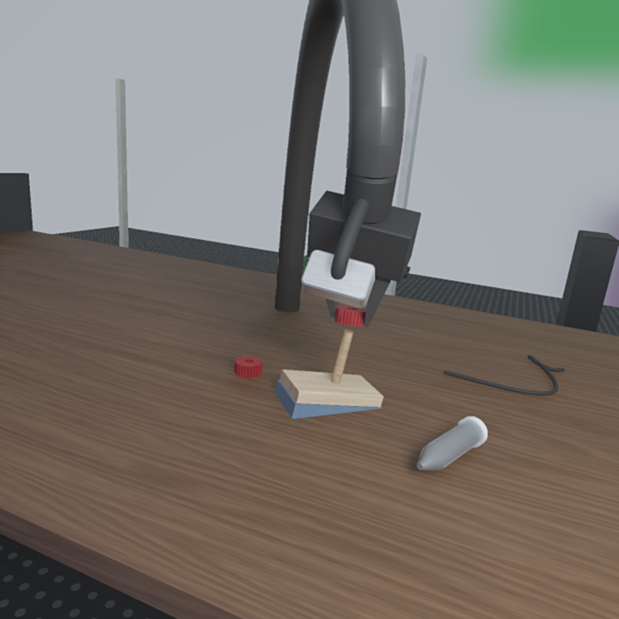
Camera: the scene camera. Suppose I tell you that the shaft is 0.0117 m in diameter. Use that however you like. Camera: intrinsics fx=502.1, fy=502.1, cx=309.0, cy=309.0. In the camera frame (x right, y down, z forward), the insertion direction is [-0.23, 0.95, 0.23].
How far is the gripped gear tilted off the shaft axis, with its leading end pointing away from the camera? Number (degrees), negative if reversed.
-1
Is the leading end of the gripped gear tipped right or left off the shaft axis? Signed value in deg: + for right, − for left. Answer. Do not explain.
8
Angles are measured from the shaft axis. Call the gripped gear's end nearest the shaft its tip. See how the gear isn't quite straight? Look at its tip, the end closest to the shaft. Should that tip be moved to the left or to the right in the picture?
Left
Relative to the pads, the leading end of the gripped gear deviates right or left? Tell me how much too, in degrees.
right, 8°
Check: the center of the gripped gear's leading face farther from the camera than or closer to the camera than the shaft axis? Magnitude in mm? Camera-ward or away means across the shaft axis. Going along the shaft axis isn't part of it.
Hard to tell from this view: probably between 20 mm closer and 0 mm. I'd look again from closer, or from another side.
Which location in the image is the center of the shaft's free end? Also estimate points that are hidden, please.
(348, 331)
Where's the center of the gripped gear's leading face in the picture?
(350, 322)
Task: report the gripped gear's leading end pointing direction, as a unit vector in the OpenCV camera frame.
[-0.10, 0.98, 0.19]
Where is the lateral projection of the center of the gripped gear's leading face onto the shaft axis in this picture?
(351, 321)
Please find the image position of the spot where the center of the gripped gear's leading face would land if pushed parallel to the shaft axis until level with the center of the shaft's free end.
(347, 331)
